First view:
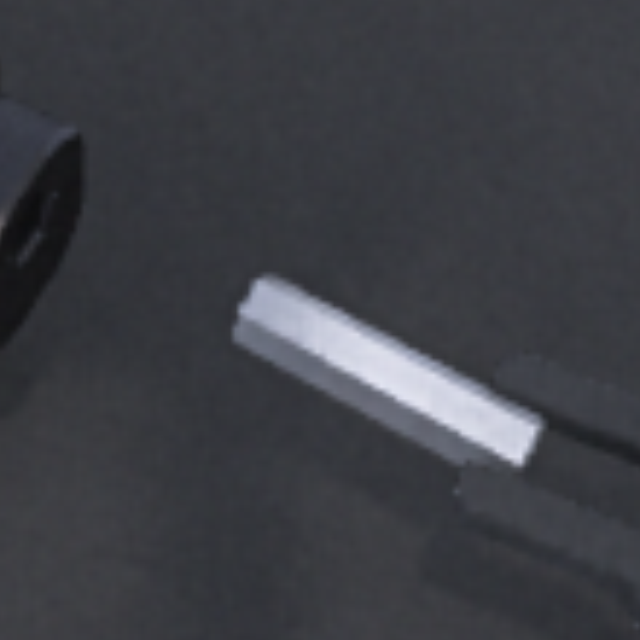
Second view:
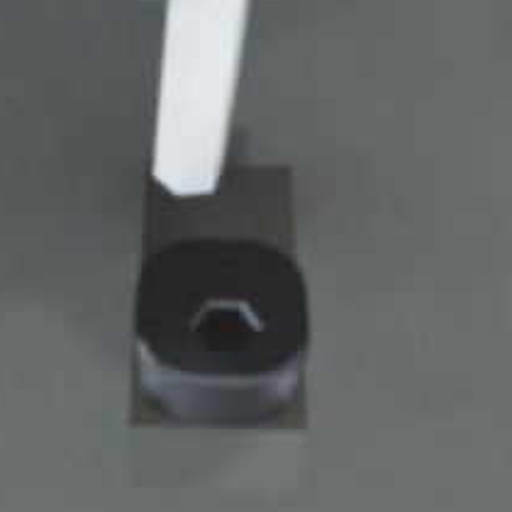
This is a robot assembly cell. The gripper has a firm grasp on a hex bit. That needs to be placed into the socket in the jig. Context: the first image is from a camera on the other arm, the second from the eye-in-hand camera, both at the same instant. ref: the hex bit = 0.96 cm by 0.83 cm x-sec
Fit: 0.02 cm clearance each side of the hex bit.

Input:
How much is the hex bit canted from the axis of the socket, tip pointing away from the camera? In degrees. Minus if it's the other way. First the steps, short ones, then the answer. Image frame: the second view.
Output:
If it were straight, the hex bit would be seen about 45° from end-on
It's seen about 45° from end-on
Its rear end leans 45 - 45 = 0°
Final answer: 0
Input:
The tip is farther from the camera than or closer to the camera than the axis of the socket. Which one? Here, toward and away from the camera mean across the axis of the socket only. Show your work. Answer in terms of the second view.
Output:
The second view: tip at x=187, y=174, socket at x=225, y=326
The first view: tip at x=247, y=305, socket at x=31, y=227
Let g be the gap along the axis, d the offset away from the second view's camera, and s the offset to the right in the second view
s ≈ -6.9 mm
In the second view it looks 20.8 mm out along the axis: 0.59 g + 0.81 d + 0.03 s = 20.8
In the first view it looks 28.3 mm out along the axis: 0.96 g + 0.26 d - 0.15 s = 28.3
Solving: g = 26.6 mm, d = 6.5 mm
Final answer: farther
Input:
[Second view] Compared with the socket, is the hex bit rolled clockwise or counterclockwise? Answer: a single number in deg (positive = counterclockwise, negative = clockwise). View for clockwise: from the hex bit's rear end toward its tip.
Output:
+14
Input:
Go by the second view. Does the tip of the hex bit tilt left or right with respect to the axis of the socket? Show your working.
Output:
Tip at x=187, y=174
20 mm back along its center line: x=202, y=60
If it were straight, that would be at x=191, y=59
The difference has a component of 10.9 px right
At about 8.06 px/mm, that's 10.9 / 8.06 = 1.4 mm
Its rear end leans asin(1.4 / 20) = 4° that way, so its tip points left
Final answer: left
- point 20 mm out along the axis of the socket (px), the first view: x=176, y=295
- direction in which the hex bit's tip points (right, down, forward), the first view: [-0.84, -0.42, 0.35]
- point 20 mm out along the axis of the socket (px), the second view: x=232, y=243
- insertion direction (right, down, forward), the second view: [-0.05, 0.64, 0.77]
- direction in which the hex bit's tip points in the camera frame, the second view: [-0.12, 0.64, 0.76]
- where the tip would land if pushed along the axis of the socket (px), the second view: x=184, y=292
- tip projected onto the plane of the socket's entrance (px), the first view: x=58, y=217
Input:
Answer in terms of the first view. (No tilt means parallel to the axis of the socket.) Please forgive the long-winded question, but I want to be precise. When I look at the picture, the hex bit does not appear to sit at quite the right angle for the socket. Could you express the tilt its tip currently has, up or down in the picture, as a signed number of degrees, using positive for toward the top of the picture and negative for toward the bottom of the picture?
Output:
+4°
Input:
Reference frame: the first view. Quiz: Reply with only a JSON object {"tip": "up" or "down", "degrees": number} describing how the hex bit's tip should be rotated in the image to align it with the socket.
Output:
{"tip": "down", "degrees": 4}
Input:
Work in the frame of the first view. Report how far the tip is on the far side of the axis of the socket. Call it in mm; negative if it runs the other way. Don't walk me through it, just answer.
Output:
+9.1
